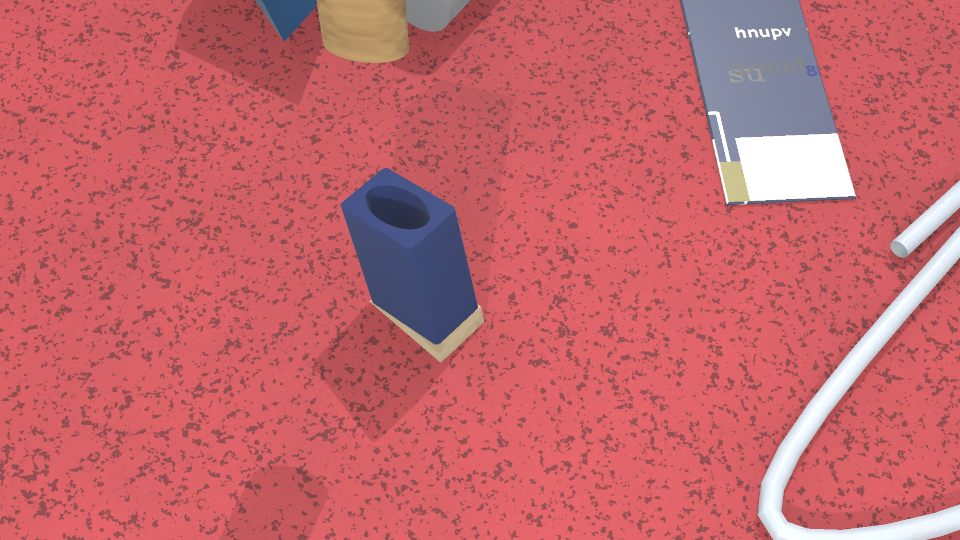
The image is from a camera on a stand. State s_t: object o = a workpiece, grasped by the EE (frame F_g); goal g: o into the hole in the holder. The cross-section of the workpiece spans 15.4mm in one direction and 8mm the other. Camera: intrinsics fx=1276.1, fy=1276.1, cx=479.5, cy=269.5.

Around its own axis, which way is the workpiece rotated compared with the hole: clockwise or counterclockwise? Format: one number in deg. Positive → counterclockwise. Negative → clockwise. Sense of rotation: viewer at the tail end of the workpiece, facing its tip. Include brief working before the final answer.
Across its tip, its midline runs from [328, 43] to [404, 53]
Matched to the hole, that would run from [339, 29] to [393, 67]
So it's rolled about 33° counterclockwise
Answer: +33
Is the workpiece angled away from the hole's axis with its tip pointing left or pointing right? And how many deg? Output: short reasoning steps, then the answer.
Tip at [366, 48]
10 mm back along its center line: [361, 7]
If it were straight, that would be at [353, 2]
The difference has a component of 6.4 px right
At about 5.88 px/mm, that's 6.4 / 5.88 = 1.1 mm
Its tail end leans asin(1.1 / 10) = 6° that way, so its tip points left
Answer: 6° left
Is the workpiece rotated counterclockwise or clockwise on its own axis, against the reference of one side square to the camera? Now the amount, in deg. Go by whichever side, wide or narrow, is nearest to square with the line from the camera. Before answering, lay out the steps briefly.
Across its tip, its midline runs from [328, 43] to [404, 53]
Square to the camera, that would run from [327, 52] to [404, 44]
So it's rolled about 17° clockwise
Answer: 17° clockwise
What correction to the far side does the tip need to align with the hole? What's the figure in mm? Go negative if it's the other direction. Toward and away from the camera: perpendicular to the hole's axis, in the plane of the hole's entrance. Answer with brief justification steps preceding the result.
Tip at [366, 48], hole at [397, 207]
Gap along the axis ≈ 40.9 mm
Pushed straight in, it lands at [409, 207]
Its miss has a component of 4.2 px to the near side
Scale that way ≈ 3.5 px/mm
Offset = 4.2 / 3.5 = 1.2 mm
Answer: +1.2
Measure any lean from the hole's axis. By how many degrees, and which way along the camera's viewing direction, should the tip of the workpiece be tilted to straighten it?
9° toward the camera
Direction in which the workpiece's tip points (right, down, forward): [0.00, 0.55, 0.83]
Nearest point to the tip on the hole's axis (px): [352, 47]
